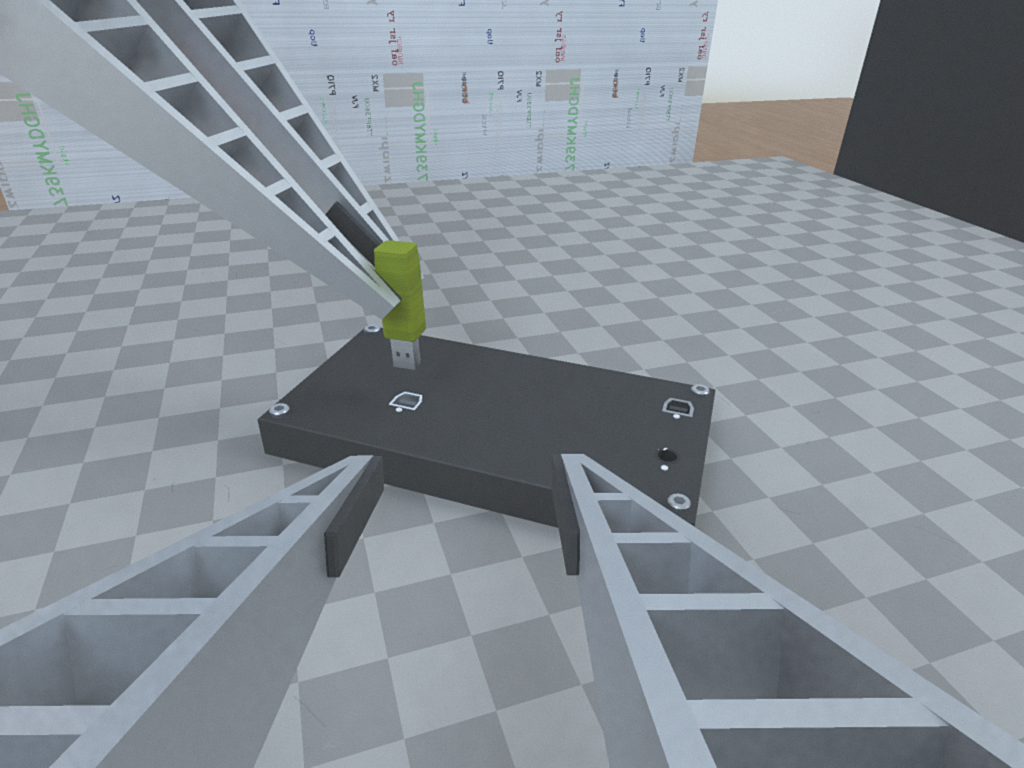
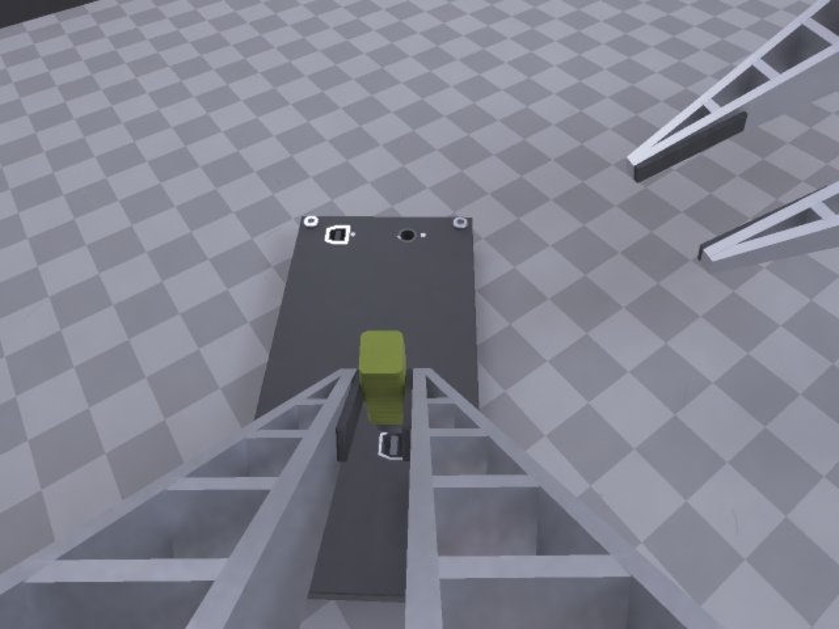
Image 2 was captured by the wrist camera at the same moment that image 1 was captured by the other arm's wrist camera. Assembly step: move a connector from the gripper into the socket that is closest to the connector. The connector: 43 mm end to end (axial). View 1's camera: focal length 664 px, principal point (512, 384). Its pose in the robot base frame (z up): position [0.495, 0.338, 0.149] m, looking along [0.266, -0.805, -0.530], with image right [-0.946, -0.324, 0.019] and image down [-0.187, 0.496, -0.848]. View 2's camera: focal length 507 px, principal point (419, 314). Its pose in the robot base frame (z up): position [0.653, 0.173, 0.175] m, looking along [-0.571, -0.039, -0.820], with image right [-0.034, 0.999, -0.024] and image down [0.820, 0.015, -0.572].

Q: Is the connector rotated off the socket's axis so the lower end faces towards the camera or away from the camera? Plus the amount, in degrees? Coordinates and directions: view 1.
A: 0°
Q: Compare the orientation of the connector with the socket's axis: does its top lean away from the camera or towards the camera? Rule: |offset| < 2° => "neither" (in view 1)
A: neither
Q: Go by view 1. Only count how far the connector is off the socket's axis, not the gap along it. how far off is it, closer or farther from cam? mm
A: closer, 0.6 mm
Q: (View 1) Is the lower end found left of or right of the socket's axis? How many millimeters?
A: right, 1.4 mm
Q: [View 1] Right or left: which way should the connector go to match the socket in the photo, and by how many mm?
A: Left, 1.4 mm
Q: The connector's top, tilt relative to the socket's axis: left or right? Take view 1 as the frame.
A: left
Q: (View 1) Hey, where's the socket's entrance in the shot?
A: (407, 400)
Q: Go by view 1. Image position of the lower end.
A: (408, 363)
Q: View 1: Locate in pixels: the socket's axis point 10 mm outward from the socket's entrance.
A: (405, 376)
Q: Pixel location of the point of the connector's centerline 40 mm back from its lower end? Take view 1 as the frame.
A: (396, 255)
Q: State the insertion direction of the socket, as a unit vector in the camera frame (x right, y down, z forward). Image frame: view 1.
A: [-0.02, 0.85, 0.53]
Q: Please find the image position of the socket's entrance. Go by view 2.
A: (393, 444)
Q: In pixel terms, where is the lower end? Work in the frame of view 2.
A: (390, 420)
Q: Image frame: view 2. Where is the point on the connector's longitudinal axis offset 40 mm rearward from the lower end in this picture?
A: (382, 357)
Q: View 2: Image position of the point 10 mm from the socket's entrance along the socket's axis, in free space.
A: (391, 432)
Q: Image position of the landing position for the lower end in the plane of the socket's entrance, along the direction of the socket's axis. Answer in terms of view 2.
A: (393, 439)
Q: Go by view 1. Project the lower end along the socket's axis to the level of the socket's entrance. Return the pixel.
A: (411, 401)
